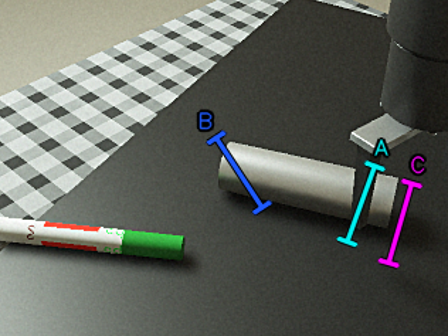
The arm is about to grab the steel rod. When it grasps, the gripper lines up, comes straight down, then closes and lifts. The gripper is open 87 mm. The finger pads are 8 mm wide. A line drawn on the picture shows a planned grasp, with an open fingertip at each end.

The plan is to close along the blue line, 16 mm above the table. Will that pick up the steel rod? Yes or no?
No
